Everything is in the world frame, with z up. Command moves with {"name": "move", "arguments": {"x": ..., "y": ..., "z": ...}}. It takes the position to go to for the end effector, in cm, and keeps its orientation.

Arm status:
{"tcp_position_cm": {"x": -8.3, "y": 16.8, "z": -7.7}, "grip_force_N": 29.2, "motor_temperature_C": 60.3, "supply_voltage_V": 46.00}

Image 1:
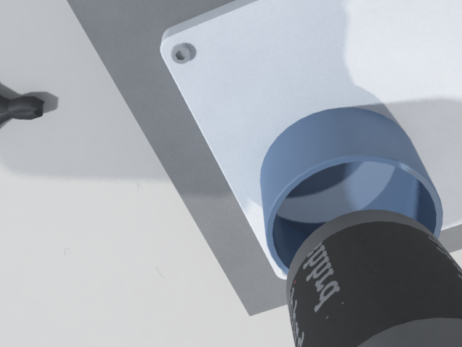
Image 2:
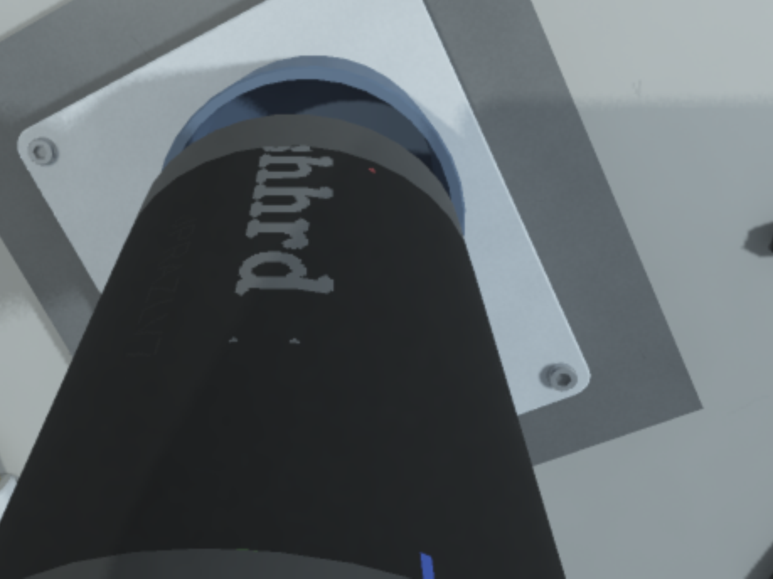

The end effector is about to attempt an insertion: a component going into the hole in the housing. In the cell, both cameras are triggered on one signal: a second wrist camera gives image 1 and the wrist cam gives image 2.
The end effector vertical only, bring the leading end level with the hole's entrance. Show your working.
Now at {"x": -8.3, "y": 16.8, "z": -7.7}
Move by {"x": 0.0, "y": 0.0, "z": -1.9}
x: -8.3 + 0.0 = -8.3
y: 16.8 + 0.0 = 16.8
z: -7.7 - 1.9 = -9.6
So: {"name": "move", "arguments": {"x": -8.3, "y": 16.8, "z": -9.6}}

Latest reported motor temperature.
60.3 C
